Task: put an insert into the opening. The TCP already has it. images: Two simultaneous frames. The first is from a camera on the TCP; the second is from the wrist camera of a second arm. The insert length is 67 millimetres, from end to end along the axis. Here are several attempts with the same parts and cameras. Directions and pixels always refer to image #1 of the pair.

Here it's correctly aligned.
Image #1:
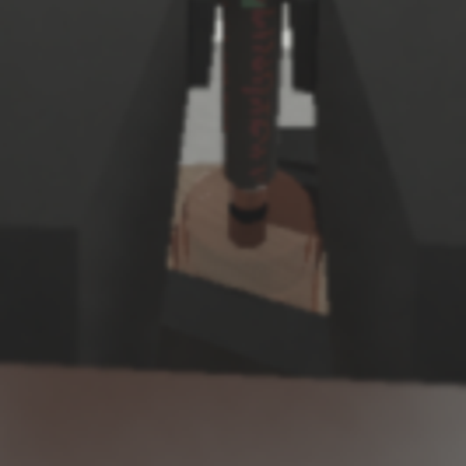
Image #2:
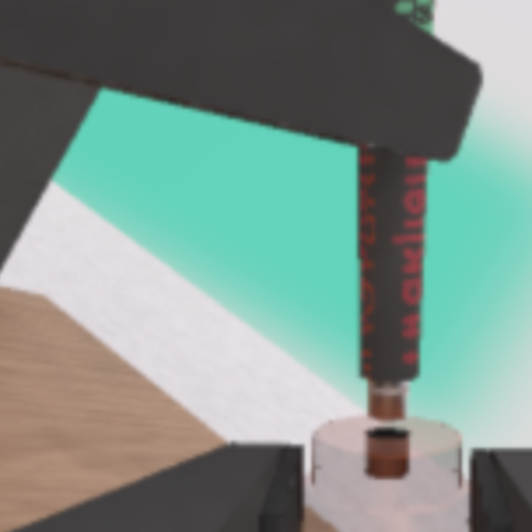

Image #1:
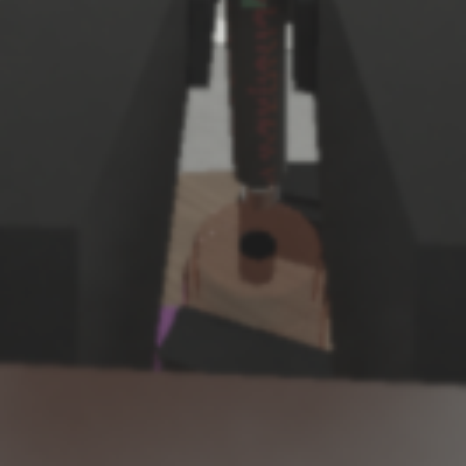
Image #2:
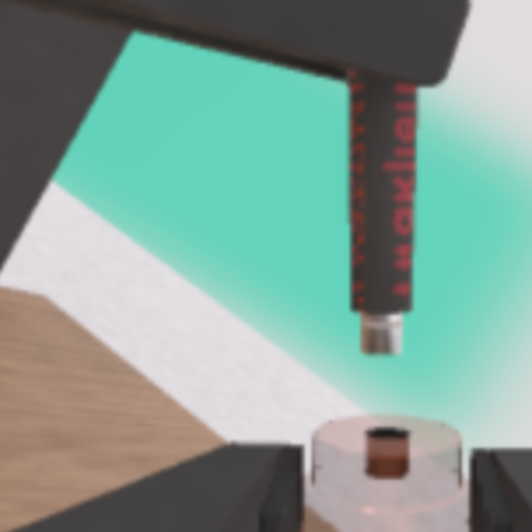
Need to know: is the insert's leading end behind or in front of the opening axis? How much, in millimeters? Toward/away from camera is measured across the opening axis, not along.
In front, 1 mm

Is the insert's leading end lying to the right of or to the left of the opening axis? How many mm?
0 mm

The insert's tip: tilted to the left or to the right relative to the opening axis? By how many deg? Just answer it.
Right, 3°
